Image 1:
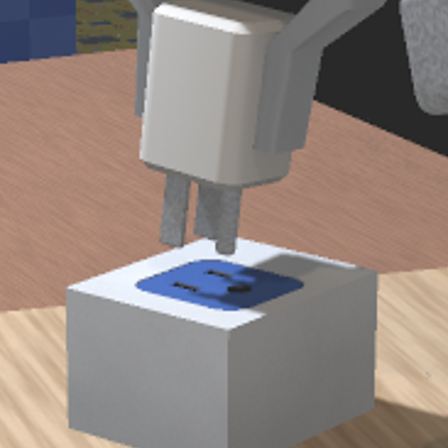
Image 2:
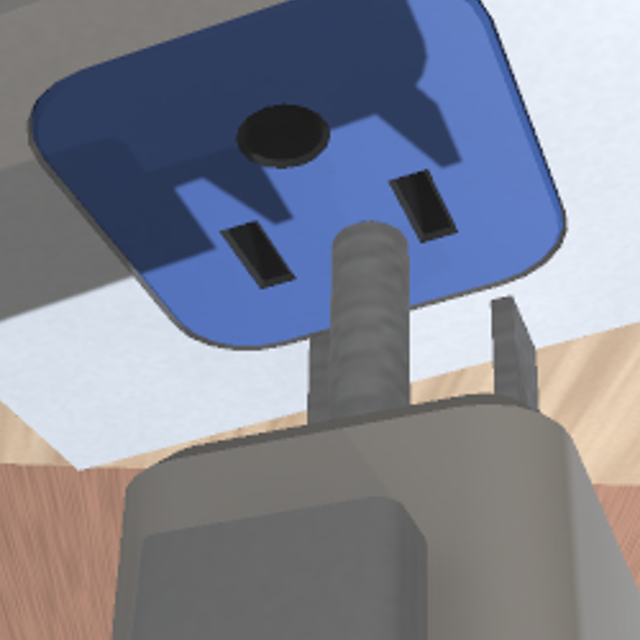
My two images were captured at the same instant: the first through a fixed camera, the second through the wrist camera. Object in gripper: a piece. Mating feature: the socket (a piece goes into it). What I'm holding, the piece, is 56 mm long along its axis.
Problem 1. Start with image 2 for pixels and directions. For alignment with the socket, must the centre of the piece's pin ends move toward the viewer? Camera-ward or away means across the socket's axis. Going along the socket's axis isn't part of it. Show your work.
Image 2: tip at (399, 295), socket at (315, 190)
Image 1: tip at (205, 247), socket at (219, 284)
Let g be the gap along the axis, d the offset away from image 2's camera, and s the offset to the right in image 2
s ≈ 4.9 mm
In image 2 it looks 7.2 mm out along the axis: 0.77 g + 0.64 d - 0.02 s = 7.2
In image 1 it looks -3.4 mm across the axis (right is positive): -0.59 d - 0.81 s = -3.4
Solving: g = 10.3 mm, d = -1.0 mm
Answer: no
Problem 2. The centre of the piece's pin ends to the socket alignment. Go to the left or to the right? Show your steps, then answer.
Tip at (399, 295), socket at (315, 190)
Gap along the axis ≈ 10.2 mm
Pushed straight in, it lands at (384, 173)
Its miss has a component of 70.7 px to the right
Scale that way ≈ 14.52 px/mm
Offset = 70.7 / 14.52 = 4.9 mm
Answer: left
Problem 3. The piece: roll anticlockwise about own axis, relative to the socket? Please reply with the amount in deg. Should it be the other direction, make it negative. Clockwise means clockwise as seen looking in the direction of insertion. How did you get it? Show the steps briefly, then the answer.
Across its tip, its midline runs from (298, 316) to (504, 273)
Matched to the socket, that would run from (298, 316) to (504, 273)
So it's rolled about 0°
Answer: 0
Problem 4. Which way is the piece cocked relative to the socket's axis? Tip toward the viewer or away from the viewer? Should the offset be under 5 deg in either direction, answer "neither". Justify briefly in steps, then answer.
If it were straight, the piece would be seen about 55° from end-on
It's seen about 52° from end-on
Its back end leans 55 - 52 = 3° toward the viewer, so its tip points away from the viewer
Answer: neither
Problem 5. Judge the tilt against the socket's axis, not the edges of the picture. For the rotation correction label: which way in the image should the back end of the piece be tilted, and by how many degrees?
Right, 6°
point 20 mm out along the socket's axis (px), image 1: (220, 202)
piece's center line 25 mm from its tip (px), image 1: (216, 142)
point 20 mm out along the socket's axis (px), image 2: (339, 438)
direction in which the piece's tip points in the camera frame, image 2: [0.00, -0.87, 0.49]
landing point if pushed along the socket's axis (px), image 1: (205, 288)
